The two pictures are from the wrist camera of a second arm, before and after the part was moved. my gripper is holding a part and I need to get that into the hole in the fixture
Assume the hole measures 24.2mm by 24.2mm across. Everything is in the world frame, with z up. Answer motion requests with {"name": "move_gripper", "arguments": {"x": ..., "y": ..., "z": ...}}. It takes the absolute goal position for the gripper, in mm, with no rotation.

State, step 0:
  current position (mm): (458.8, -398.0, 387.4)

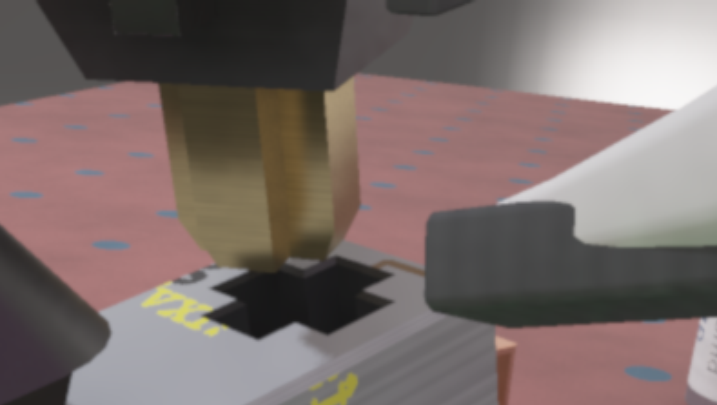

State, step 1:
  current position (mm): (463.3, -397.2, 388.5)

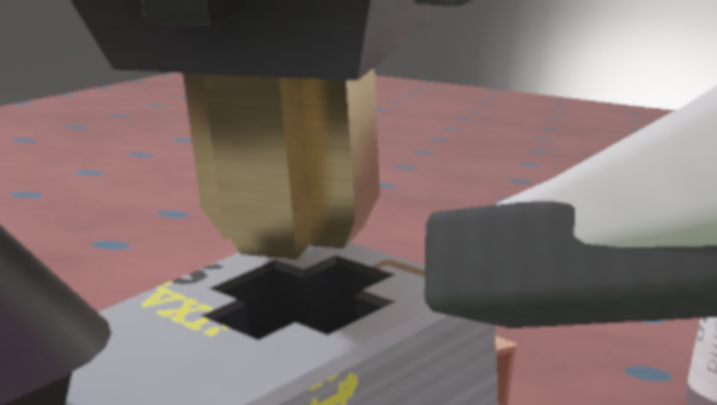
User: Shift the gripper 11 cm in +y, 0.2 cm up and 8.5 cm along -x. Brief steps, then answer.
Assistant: Now at (463.3, -397.2, 388.5)
Move by (-85.0, 110.0, 2.0)
x: 463.3 - 85.0 = 378.3
y: -397.2 + 110.0 = -287.2
z: 388.5 + 2.0 = 390.5
Answer: {"name": "move_gripper", "arguments": {"x": 378.3, "y": -287.2, "z": 390.5}}
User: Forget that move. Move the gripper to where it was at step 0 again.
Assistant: {"name": "move_gripper", "arguments": {"x": 458.8, "y": -398.0, "z": 387.4}}
